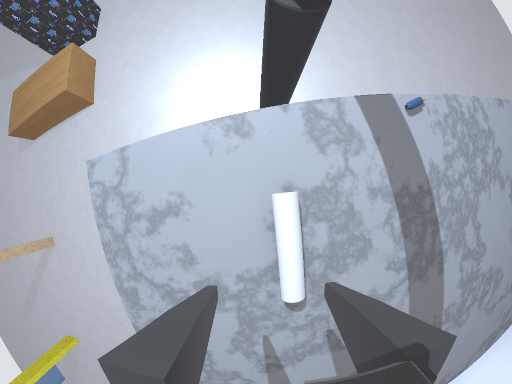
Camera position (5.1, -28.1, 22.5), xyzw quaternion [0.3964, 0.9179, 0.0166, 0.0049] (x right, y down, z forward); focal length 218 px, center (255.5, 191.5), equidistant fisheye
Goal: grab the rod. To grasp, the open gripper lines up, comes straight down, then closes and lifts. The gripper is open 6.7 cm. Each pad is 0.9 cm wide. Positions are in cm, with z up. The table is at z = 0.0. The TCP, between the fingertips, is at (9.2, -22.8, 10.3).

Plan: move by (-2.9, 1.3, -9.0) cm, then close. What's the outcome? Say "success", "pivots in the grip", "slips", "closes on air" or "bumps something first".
success

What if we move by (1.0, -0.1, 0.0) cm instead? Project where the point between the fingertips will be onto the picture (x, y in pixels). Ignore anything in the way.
(259, 301)

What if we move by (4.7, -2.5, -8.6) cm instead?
(215, 266)

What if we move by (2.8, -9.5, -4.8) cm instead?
(161, 210)

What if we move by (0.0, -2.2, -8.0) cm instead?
(248, 237)
